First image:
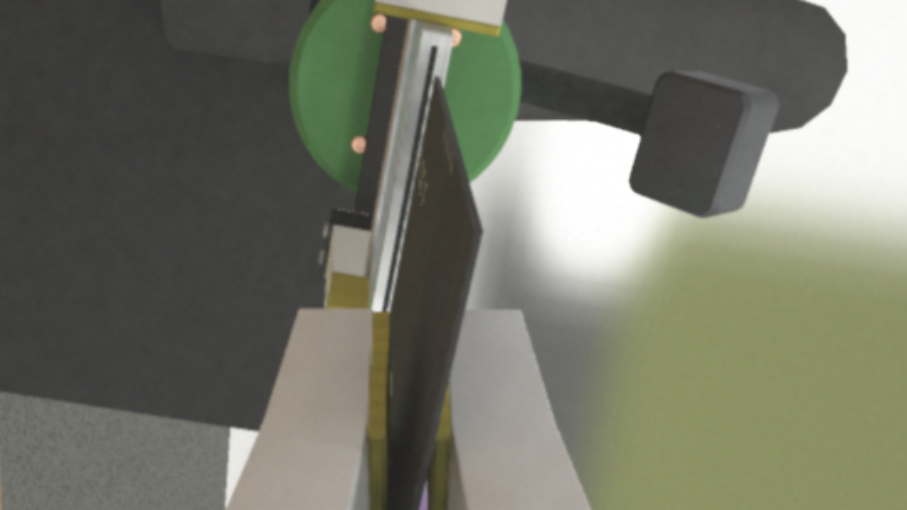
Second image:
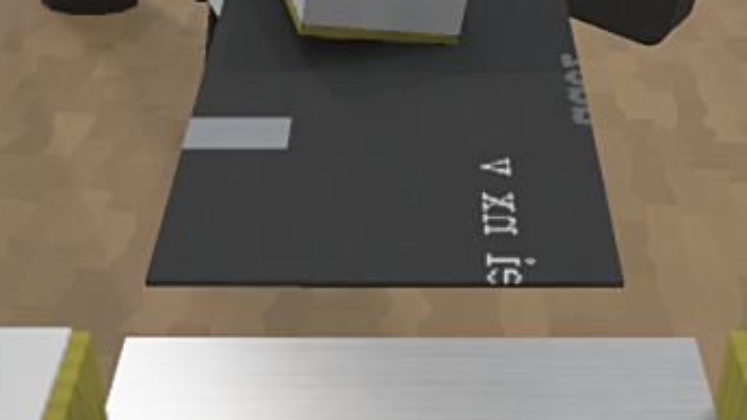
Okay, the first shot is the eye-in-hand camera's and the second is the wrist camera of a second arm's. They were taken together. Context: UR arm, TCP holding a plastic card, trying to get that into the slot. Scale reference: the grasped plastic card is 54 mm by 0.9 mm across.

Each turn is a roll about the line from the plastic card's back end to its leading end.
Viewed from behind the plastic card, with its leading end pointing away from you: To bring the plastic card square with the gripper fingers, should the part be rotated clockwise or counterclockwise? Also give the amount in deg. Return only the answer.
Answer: 10° counterclockwise
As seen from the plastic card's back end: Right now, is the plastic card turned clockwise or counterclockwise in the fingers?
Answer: Clockwise
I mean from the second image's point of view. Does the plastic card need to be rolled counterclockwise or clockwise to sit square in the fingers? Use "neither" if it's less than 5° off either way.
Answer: Clockwise
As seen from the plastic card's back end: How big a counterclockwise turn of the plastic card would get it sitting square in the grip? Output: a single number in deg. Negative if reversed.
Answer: +10
